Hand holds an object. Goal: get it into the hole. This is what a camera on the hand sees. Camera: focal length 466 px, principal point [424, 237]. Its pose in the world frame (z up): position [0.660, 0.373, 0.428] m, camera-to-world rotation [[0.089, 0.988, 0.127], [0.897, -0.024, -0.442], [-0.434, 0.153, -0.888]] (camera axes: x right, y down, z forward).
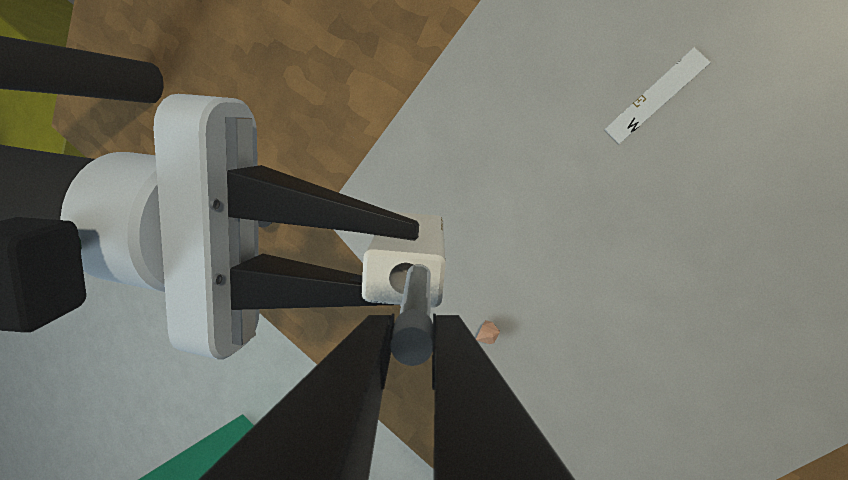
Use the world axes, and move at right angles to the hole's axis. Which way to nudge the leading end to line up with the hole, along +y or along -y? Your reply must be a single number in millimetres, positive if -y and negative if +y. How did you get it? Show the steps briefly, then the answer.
Move right ≈ -4.6 mm, along [0.24, 0.88, -0.42]
Move farther from the camera ≈ 3.2 mm, along [0.96, -0.27, -0.02]
y: -4.6 × 0.88 + 3.2 × -0.27 = -4.9 mm
=> +4.9

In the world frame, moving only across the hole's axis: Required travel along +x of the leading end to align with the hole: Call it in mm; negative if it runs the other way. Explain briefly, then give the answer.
Move right ≈ -4.6 mm, along [0.24, 0.88, -0.42]
Move farther from the camera ≈ 3.2 mm, along [0.96, -0.27, -0.02]
x: -4.6 × 0.24 + 3.2 × 0.96 = 2.0 mm
=> +2.0

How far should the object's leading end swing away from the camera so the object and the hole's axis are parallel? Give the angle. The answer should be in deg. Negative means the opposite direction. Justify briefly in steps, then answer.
If it were straight, the object would be seen about 20° from end-on
It's seen about 19° from end-on
Its tail end leans 20 - 19 = 1° closer to the camera, so its leading end points farther from the camera
=> -1

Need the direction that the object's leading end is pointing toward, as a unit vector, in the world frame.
[-0.12, -0.40, -0.91]

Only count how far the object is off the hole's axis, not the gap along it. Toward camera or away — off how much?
3.2 mm toward the camera.

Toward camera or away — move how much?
3.2 mm away from the camera.

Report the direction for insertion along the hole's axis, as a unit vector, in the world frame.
[-0.13, -0.40, -0.91]

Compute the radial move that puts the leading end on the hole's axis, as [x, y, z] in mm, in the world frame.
[1.9, -4.9, 1.9]

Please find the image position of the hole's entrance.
[405, 278]

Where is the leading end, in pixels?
[418, 274]

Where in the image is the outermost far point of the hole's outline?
[403, 294]

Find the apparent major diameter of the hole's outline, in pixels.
34 px

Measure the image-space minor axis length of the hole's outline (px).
31 px

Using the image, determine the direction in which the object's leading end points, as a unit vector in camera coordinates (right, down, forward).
[0.02, -0.25, 0.97]

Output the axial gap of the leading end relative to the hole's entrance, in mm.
2.3 mm

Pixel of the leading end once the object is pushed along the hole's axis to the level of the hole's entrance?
[419, 272]

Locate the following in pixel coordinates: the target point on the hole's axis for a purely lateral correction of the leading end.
[405, 280]
